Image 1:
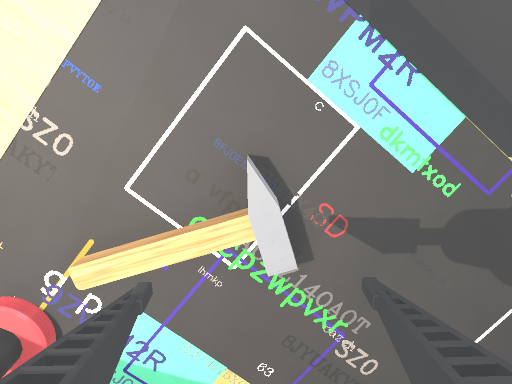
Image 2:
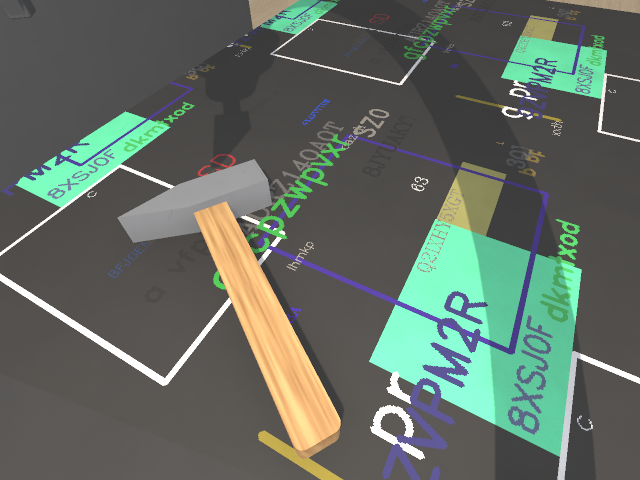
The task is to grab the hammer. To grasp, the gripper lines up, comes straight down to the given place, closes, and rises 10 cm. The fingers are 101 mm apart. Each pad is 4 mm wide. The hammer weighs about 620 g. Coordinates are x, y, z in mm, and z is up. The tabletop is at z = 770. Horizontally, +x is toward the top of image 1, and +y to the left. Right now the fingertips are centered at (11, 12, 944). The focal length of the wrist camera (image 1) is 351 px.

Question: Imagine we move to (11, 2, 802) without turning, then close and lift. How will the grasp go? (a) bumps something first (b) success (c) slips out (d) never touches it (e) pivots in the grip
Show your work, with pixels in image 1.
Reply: Open fingertips: (209, 202) and (324, 200)
Their height above the table: 32 mm
Way in: clear.
Between the pads: nothing. They close 3 mm short of it.
Answer: d
